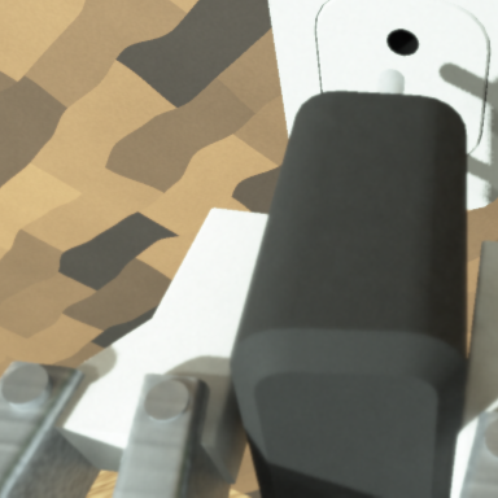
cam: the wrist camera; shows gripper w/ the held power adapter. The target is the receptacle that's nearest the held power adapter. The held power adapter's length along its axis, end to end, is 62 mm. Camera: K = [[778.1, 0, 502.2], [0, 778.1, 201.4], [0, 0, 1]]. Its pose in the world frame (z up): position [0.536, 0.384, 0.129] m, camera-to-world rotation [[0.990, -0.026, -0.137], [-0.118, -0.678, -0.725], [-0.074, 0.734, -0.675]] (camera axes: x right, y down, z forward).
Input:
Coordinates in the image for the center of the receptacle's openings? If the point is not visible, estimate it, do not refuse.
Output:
[402, 86]
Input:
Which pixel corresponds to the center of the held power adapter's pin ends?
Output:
[391, 125]
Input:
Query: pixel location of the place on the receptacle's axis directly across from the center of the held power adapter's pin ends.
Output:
[392, 125]
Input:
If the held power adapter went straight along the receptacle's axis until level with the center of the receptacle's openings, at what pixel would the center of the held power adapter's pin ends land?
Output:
[401, 86]
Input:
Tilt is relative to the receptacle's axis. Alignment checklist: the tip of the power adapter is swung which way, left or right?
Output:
left
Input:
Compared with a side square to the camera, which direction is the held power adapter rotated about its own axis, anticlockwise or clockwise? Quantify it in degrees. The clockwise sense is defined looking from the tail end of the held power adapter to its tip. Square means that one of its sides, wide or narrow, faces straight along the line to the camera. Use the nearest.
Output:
Anticlockwise, 5 deg
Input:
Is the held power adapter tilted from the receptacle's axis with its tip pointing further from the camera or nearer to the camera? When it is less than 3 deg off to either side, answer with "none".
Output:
Further
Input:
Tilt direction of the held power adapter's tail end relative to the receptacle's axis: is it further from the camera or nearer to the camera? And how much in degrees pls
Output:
Nearer, 6 deg
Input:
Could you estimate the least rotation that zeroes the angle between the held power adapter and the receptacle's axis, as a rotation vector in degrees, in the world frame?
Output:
[4, -7, 0]
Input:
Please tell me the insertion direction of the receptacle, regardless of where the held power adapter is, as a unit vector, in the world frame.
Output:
[0.00, 0.00, -1.00]
